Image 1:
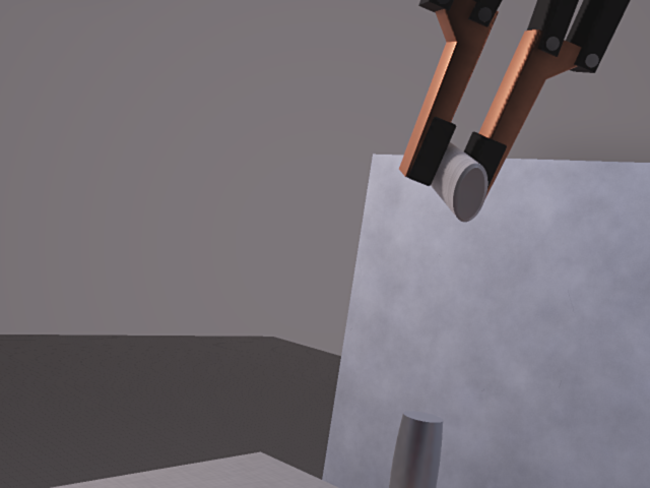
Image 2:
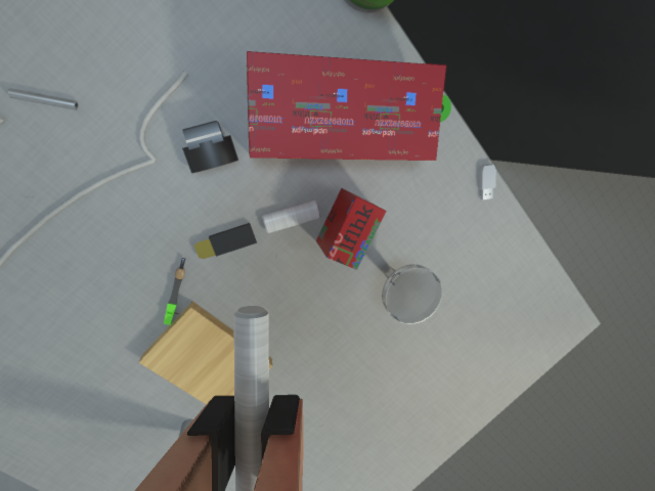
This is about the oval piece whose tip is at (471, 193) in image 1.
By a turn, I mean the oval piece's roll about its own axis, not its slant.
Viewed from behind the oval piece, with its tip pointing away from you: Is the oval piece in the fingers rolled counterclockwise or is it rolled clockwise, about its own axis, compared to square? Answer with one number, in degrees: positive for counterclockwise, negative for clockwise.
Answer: -12
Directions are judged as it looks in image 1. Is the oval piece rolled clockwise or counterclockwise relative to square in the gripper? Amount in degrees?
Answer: 12° counterclockwise
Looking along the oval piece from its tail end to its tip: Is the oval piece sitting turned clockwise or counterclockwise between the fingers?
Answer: Clockwise
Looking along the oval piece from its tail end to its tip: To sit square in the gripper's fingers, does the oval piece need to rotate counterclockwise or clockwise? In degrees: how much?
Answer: 12° counterclockwise
